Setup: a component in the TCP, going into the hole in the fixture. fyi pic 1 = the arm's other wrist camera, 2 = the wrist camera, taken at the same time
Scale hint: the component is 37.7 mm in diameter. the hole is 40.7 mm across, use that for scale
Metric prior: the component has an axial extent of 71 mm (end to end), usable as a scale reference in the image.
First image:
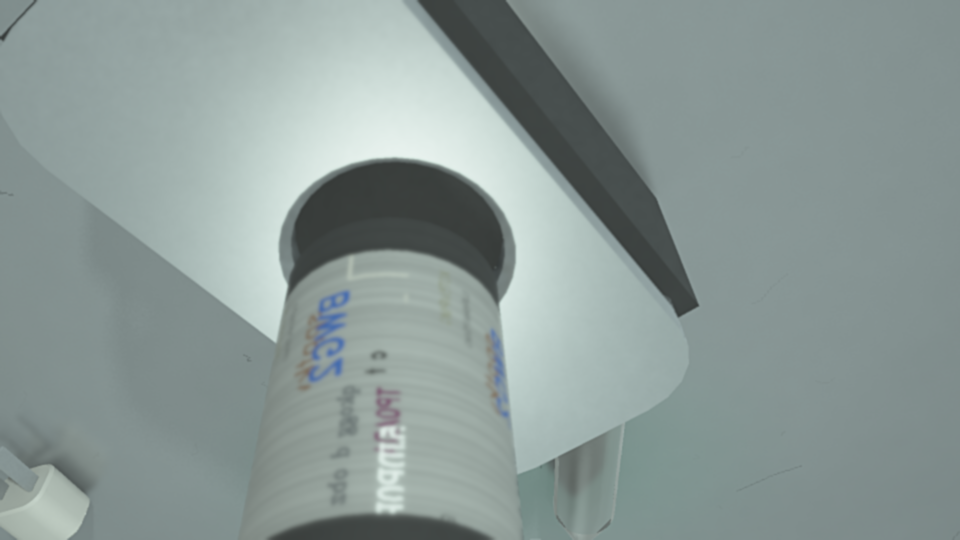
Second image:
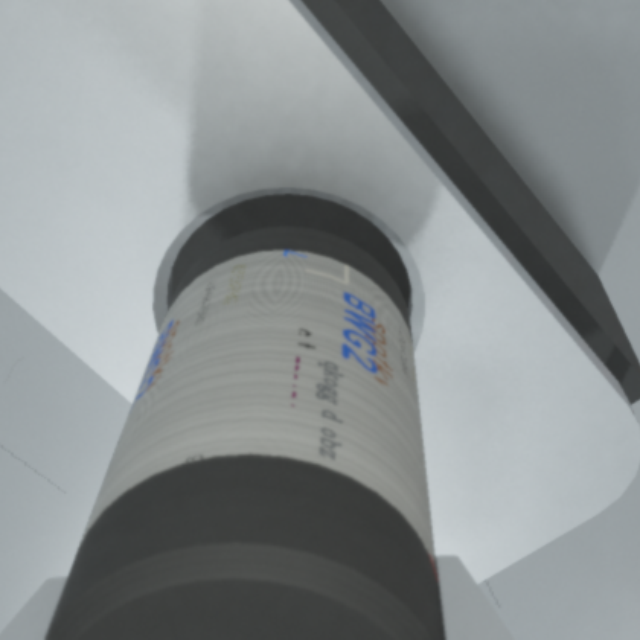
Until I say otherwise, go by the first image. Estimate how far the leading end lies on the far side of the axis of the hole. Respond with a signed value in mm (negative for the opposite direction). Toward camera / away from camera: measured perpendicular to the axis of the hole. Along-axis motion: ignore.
1.3
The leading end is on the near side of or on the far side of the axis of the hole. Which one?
Far side
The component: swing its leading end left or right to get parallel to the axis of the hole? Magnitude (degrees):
Right, 1.1 degrees
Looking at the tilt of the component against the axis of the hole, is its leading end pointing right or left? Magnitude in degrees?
Left, 1.1 degrees
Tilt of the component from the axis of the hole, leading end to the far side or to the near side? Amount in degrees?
Near side, 3.2 degrees
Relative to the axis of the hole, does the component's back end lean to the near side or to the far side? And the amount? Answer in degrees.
Far side, 3.2 degrees
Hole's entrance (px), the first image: (398, 260)
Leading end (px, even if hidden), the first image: (394, 293)
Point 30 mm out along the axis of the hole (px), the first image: (390, 374)
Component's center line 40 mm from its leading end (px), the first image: (386, 481)
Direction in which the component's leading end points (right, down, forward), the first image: [-0.05, -0.66, 0.75]
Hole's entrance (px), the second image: (289, 311)
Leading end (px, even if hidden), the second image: (290, 331)
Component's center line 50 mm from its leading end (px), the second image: (261, 558)
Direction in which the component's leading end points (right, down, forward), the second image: [-0.02, -0.40, 0.92]
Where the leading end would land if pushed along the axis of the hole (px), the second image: (292, 304)
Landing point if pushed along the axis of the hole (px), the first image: (396, 265)
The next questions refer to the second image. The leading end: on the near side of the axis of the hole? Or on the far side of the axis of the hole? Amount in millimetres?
Near side, 1.3 mm
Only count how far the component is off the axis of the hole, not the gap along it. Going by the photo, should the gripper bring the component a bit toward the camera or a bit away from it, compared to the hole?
A bit away from the camera, 1.3 mm.
